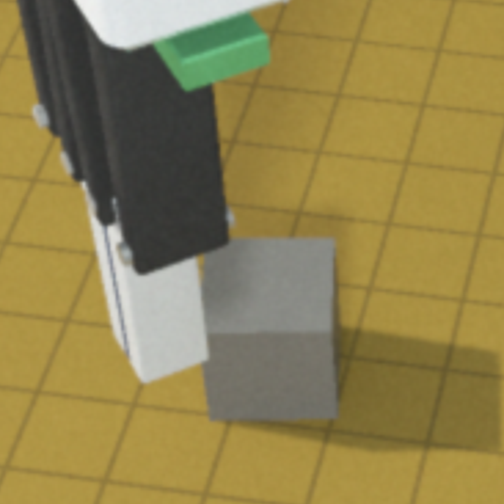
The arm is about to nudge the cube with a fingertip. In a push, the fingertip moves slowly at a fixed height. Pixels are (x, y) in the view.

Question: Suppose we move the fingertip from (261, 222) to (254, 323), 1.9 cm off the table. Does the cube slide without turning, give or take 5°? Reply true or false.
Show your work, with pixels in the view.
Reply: In the view, it goes mostly down.
The center of mass is at (271, 329). Projected to the push's height, it's at (270, 319).
The push's line passes left of the center of mass.
Pushing down, left of the center of mass, turns it counterclockwise.
Answer: false
